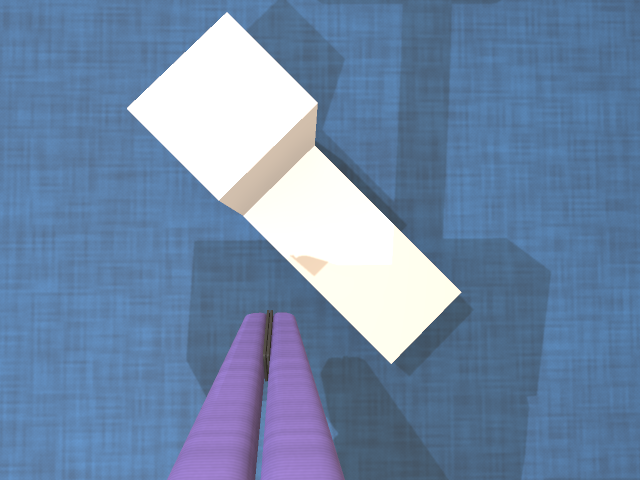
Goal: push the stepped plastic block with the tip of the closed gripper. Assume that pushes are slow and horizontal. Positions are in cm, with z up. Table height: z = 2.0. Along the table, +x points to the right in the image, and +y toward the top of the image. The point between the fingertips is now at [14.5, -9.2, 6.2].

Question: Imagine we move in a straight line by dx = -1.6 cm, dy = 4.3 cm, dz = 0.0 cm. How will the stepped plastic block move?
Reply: It slides, and turns clockwise by about 15° (seen from above).
